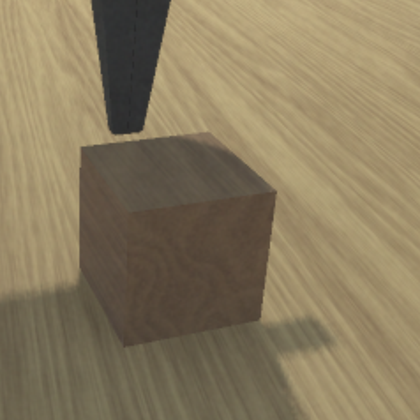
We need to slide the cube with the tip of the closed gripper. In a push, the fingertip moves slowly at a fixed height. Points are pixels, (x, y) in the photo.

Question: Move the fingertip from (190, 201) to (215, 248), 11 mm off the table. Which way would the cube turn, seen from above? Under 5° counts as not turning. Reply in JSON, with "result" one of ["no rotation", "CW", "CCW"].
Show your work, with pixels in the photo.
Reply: In the photo, it goes mostly down.
The center of mass is at (169, 232). Projected to the push's height, it's at (166, 267).
The push's line passes right of the center of mass.
Pushing down, right of the center of mass, turns it clockwise.
Answer: {"result": "CW"}
